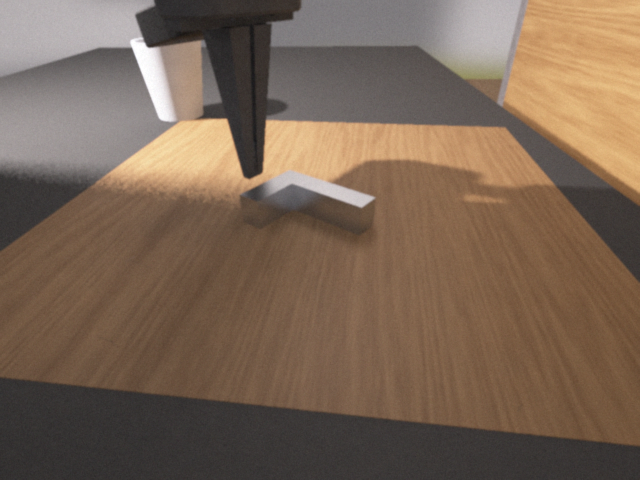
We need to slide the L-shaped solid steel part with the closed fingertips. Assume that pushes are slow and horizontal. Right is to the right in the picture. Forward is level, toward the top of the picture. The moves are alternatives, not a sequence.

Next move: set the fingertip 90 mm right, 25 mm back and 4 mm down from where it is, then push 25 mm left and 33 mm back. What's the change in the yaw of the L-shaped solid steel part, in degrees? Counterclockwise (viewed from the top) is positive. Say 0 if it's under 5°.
-33

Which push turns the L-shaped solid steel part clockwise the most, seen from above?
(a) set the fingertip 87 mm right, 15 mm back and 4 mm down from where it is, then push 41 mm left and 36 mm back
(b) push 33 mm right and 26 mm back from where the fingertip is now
(a)

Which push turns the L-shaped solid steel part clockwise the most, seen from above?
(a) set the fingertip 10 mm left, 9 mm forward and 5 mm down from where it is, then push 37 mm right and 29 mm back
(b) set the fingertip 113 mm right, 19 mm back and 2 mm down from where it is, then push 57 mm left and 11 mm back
(b)

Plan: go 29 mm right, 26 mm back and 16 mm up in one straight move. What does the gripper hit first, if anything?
Nothing

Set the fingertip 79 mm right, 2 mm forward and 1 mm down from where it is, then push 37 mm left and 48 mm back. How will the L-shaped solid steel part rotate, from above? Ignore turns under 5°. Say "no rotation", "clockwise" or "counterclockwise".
clockwise

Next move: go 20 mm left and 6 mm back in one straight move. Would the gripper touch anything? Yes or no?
No

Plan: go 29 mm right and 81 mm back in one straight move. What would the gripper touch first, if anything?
The L-shaped solid steel part
